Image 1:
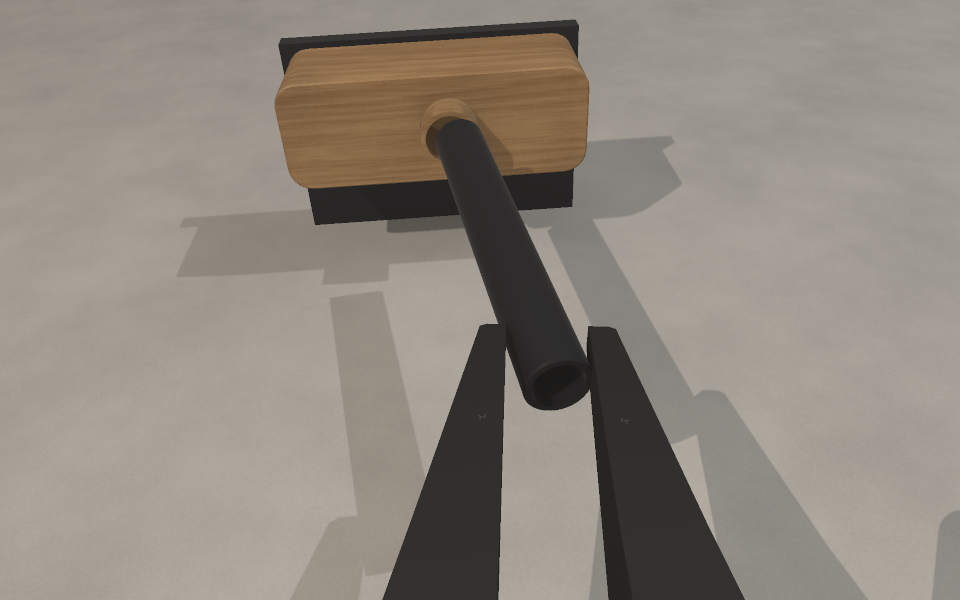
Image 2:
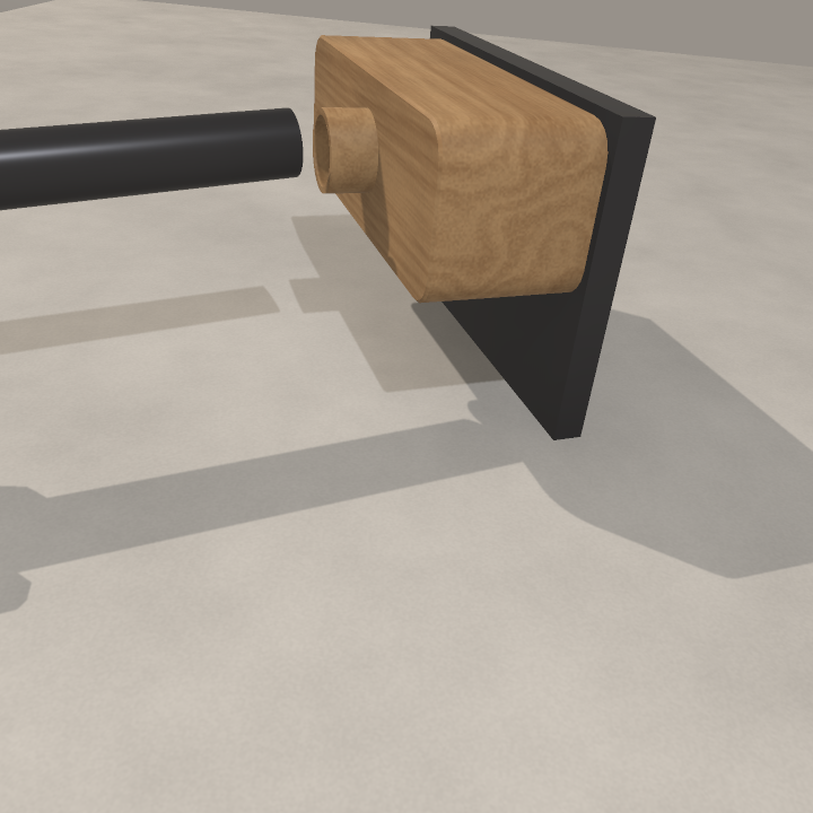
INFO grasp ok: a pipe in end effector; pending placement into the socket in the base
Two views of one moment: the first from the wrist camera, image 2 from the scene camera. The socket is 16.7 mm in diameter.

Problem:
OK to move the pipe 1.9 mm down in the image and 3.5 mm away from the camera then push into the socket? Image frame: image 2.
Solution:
Not yet. Swing the pipe's back end 4.5 degrees up in the image and 7.0 degrees away from the camera, pivoting on its tip. Then make that move, and push it straight in.
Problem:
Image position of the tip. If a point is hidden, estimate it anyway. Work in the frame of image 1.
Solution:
[459, 141]
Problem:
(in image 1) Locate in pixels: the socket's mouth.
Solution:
[450, 139]
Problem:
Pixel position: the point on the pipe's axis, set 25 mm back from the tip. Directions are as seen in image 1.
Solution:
[474, 178]
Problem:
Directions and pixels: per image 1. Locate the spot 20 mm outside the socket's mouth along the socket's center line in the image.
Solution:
[452, 166]
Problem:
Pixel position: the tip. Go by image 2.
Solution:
[291, 142]
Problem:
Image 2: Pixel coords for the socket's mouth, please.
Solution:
[321, 151]
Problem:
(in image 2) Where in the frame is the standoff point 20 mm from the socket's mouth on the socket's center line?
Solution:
[237, 152]
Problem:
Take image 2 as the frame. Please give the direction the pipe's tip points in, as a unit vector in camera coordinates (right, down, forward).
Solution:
[0.90, -0.22, 0.39]
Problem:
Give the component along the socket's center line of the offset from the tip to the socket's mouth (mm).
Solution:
7.8 mm
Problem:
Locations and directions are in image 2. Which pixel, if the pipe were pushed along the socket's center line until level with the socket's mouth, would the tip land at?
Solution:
[324, 142]
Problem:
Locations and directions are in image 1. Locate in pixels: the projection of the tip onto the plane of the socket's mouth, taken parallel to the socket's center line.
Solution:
[458, 131]
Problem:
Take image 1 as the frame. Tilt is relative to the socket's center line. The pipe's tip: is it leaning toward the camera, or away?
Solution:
toward
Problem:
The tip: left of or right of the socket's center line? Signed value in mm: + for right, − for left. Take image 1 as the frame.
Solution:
2.9
